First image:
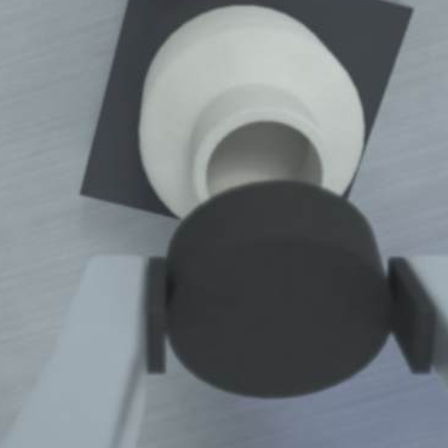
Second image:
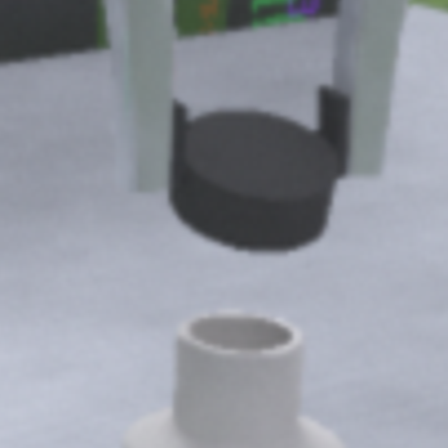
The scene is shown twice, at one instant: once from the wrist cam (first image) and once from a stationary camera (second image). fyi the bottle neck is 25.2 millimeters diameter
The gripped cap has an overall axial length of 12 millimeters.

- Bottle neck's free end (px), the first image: [264, 177]
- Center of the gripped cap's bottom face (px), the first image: [271, 262]
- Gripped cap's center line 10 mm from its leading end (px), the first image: [277, 311]
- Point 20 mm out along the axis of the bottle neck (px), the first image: [277, 219]
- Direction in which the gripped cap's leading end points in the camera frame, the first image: [0.00, -0.58, 0.81]
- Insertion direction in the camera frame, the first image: [0.00, -0.31, 0.95]
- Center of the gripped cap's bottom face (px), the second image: [247, 207]
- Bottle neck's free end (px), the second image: [240, 332]
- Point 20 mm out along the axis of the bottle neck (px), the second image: [245, 235]
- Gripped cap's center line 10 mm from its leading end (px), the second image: [256, 163]
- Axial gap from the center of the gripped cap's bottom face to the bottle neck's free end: 27.1 mm
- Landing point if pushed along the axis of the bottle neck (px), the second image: [240, 340]
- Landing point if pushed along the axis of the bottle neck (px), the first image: [254, 198]

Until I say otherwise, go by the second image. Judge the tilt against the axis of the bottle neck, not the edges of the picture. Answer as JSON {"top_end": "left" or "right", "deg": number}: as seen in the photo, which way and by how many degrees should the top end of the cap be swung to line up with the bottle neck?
{"top_end": "left", "deg": 7}

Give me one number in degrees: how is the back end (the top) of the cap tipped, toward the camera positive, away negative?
+16°

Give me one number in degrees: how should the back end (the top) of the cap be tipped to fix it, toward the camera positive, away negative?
-16°

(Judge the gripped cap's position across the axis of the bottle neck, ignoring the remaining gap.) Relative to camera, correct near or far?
Far

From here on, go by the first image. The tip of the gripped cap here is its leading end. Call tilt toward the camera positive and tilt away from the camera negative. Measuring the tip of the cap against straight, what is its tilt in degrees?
+17°

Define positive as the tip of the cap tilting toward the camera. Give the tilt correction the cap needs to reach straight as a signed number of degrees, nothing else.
-17
